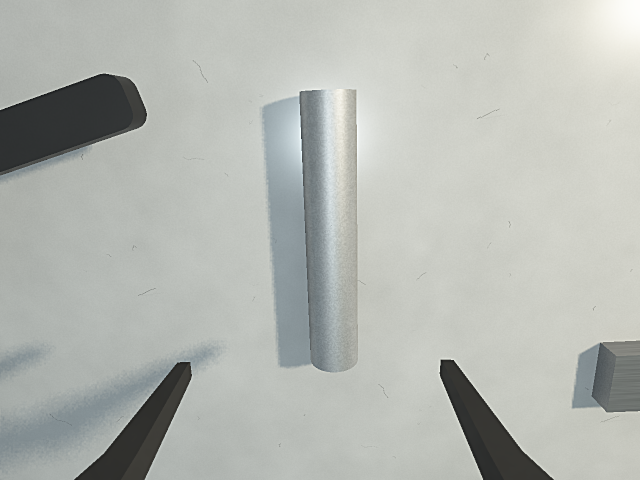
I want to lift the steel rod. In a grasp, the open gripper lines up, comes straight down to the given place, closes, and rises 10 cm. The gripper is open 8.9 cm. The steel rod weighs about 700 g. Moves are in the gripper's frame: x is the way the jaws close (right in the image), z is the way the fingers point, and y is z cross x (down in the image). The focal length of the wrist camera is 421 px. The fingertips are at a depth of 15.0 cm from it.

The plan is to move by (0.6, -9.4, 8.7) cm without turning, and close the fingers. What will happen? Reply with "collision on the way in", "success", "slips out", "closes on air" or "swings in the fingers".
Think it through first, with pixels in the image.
Open fingertips: (235, 98) and (417, 95)
Their height above the table: 1.3 cm
Way in: clear.
The fingers overlap it by 1.5 cm from their tips.
Width at the pads: 2.7 cm
Once gripped, the pads press on it head-on.
Weight: about 700 g
Center of mass: (331, 237), 7.3 cm horizontally from the middle of where it's gripped
That's more twist than the pads can resist.
Answer: swings in the fingers

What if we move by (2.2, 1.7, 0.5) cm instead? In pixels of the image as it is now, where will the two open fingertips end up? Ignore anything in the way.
(258, 398) and (492, 396)

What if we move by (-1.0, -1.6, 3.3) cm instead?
(187, 289) and (397, 287)

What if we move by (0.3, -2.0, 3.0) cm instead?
(213, 284) and (430, 282)
